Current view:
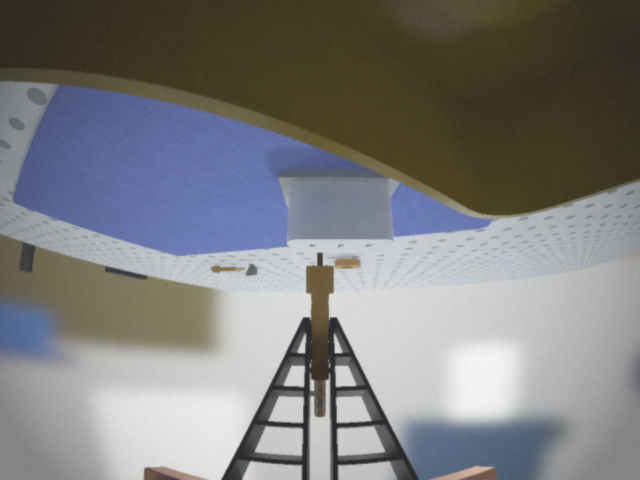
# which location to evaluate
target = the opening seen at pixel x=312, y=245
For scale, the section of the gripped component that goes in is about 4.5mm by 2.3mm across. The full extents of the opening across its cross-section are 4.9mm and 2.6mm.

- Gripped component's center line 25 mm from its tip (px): (320, 316)
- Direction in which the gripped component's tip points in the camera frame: [0.00, -0.97, 0.26]
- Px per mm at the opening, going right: 2.1
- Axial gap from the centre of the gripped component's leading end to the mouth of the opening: 8 mm
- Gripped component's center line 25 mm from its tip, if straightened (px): (320, 316)
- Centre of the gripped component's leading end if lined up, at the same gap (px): (312, 262)
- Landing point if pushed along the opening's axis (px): (320, 234)
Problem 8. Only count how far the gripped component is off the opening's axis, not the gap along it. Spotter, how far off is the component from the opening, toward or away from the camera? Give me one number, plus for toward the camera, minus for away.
+20 mm
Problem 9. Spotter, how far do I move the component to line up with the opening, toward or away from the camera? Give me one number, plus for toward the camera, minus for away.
-20 mm
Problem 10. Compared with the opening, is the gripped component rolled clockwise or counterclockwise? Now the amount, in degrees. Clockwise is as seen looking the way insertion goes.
Can't tell exactly from this view: probably between 31° clockwise and 10° counterclockwise. A closer look or another angle would help.
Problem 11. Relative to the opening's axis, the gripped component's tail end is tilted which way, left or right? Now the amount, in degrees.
0°
